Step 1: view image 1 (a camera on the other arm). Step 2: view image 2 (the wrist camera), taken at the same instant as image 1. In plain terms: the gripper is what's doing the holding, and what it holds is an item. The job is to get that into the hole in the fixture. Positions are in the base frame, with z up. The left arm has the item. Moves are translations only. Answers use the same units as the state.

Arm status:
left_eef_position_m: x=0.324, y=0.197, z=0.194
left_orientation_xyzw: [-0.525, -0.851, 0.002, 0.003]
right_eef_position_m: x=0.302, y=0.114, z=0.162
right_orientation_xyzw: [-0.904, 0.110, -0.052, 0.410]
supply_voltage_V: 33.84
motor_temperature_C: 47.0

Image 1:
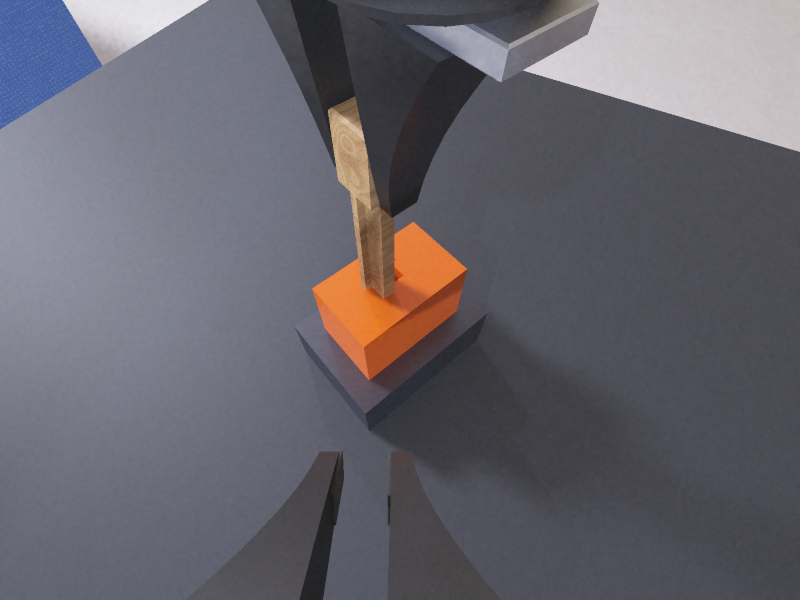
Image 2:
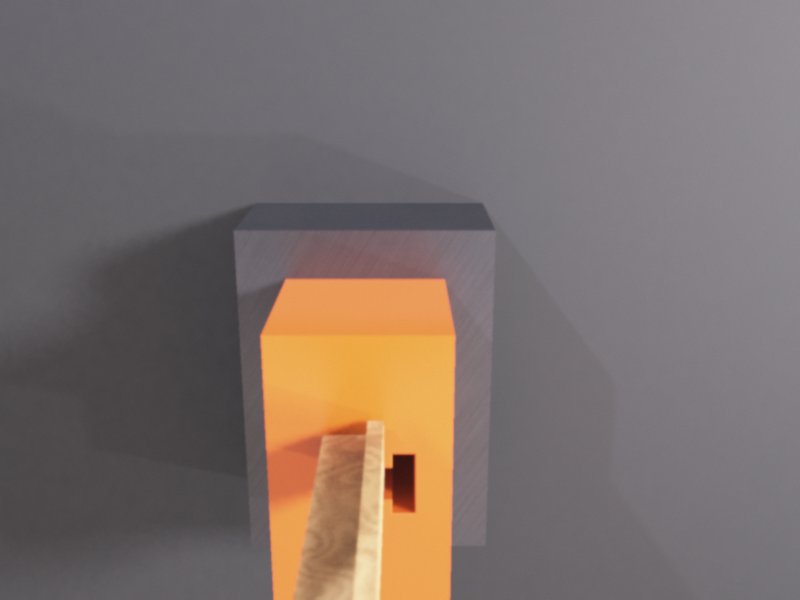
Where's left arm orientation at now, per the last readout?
[-0.525, -0.851, 0.002, 0.003]
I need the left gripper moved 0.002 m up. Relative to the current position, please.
x=0.000, y=0.000, z=0.002
